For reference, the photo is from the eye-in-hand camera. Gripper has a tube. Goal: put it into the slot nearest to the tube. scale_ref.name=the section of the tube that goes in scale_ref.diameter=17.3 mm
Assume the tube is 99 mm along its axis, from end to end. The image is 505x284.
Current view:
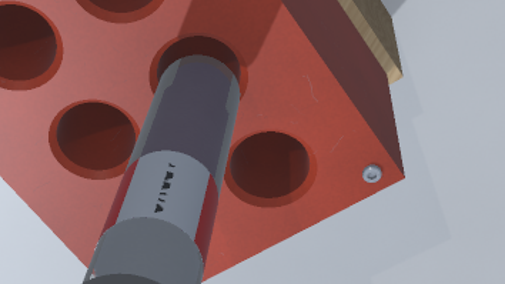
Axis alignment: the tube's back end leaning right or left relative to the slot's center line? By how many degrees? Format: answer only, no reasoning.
left, 5°
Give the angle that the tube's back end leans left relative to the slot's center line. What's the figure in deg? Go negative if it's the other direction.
+5
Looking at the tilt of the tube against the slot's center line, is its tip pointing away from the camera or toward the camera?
away
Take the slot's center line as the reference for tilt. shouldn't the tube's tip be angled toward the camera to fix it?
yes
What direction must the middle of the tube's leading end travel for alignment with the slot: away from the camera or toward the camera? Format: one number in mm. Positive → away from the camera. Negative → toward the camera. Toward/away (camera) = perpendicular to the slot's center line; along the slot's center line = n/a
+2
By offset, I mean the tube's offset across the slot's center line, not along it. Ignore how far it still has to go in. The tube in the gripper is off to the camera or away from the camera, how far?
To the camera, 2 mm.
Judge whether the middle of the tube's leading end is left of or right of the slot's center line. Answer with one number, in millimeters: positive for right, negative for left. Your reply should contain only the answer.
0
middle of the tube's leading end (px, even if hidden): (199, 93)
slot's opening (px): (198, 77)
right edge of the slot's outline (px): (240, 80)
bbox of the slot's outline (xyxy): [156, 39, 240, 114]
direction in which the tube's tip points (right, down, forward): [0.16, -0.52, 0.84]
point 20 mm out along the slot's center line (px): (194, 126)
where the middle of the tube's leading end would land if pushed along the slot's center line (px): (200, 71)
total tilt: 10°
